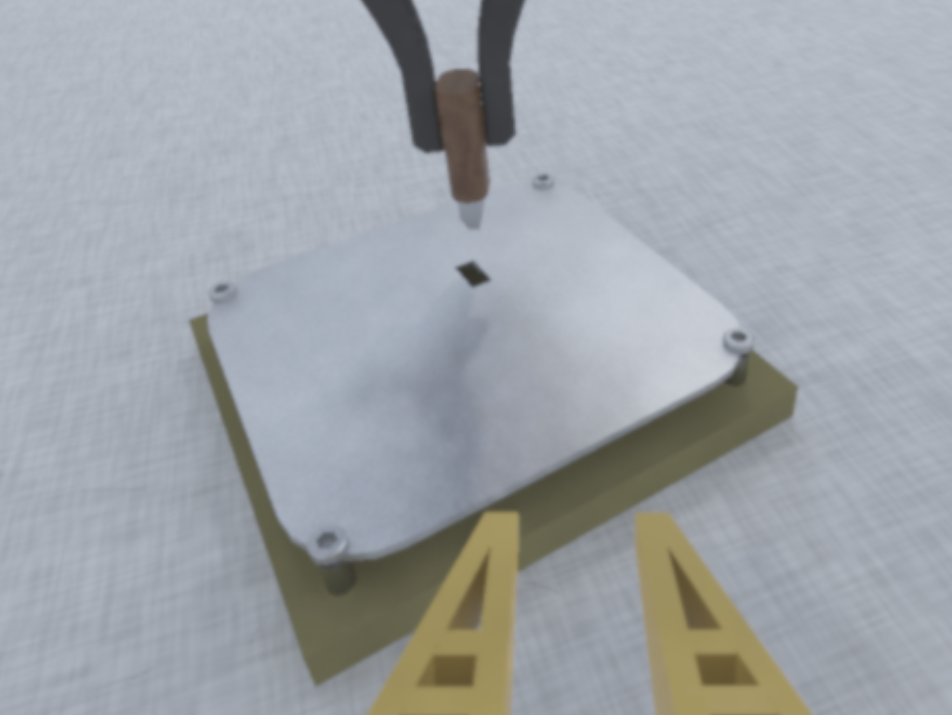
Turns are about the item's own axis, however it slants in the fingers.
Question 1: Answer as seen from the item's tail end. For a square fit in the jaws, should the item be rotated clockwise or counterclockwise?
counterclockwise
